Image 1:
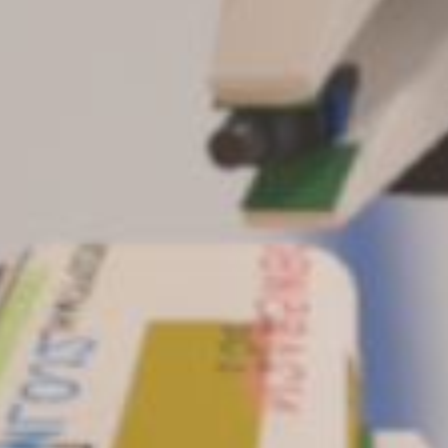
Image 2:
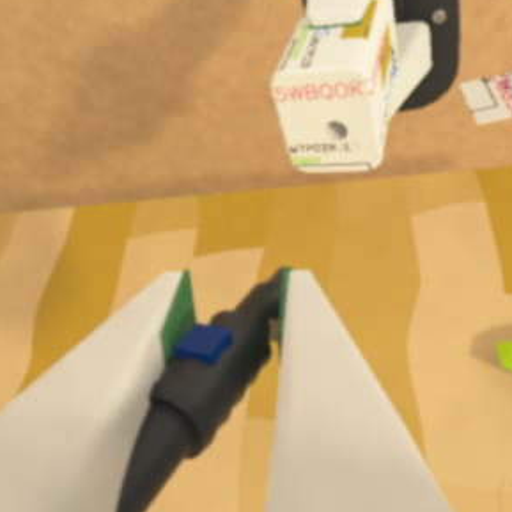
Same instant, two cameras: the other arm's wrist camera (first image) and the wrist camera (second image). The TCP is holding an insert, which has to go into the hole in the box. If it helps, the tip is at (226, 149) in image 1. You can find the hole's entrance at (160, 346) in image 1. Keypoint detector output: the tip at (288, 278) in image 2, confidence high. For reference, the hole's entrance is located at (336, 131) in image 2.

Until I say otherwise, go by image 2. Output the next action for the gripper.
Tilt the insert's back end 15° right and 13° to the far side, pivoting on its tip. Move the insert 0.09 cm right and 0.16 cm to the far side. Then guide it straight in.
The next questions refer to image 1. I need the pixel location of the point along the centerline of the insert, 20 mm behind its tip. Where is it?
(281, 121)
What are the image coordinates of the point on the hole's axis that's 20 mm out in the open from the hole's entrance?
(185, 248)
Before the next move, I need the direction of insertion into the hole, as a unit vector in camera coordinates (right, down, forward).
[-0.02, 0.47, -0.88]
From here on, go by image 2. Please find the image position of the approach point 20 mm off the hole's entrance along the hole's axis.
(321, 184)
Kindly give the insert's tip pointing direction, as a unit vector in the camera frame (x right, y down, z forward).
[0.38, -0.41, 0.83]
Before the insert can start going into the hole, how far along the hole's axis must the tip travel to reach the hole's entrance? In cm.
4.85 cm
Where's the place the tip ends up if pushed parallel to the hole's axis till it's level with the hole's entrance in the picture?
(333, 125)
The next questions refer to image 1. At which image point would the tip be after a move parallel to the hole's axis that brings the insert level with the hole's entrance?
(181, 349)
